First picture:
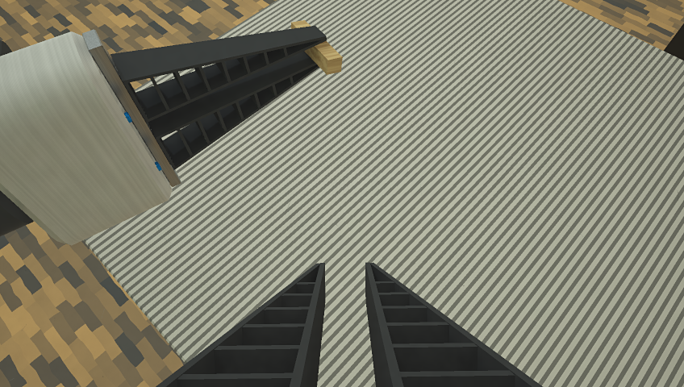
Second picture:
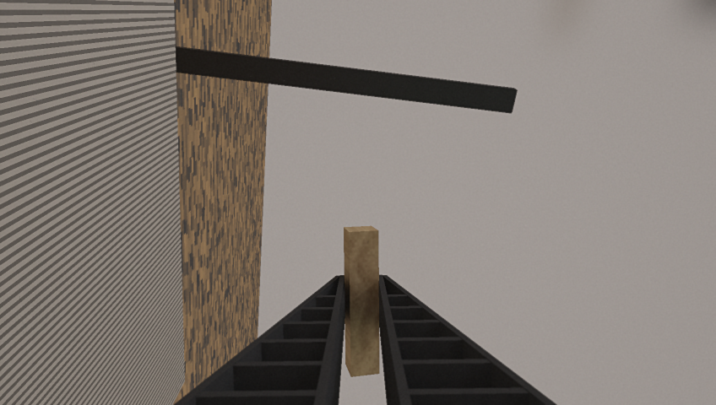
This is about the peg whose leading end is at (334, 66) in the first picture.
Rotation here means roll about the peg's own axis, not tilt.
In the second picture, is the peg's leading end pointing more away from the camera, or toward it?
Away
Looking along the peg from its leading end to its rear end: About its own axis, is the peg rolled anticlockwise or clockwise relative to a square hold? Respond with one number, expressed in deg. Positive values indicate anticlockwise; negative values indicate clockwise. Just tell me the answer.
-12
